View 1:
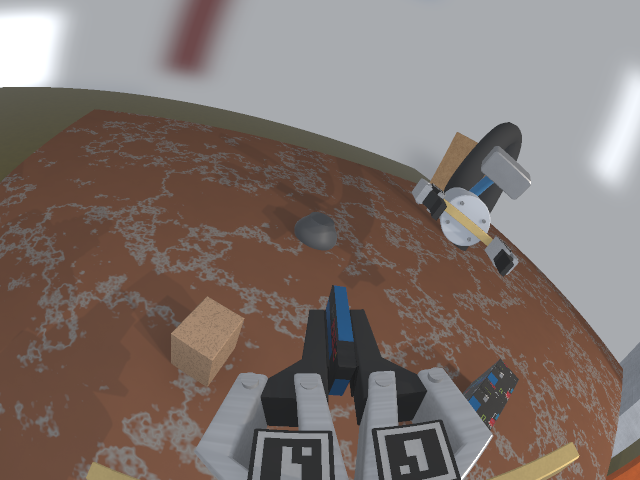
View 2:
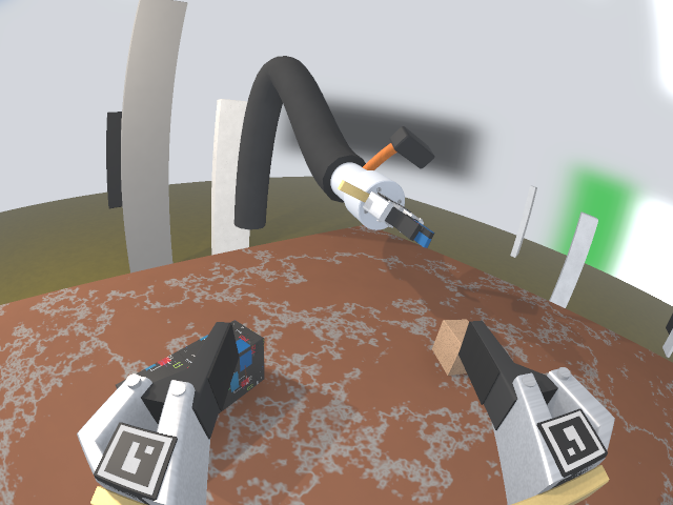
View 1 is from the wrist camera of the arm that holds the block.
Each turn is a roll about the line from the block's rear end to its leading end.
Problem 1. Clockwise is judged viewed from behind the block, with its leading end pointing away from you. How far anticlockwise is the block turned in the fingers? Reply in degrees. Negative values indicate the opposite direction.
-10
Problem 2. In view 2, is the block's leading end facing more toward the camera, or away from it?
toward
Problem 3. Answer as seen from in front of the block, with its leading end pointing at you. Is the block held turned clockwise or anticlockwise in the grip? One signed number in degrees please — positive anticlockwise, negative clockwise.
10
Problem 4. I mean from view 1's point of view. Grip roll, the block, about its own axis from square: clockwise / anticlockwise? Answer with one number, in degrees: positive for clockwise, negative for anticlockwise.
10
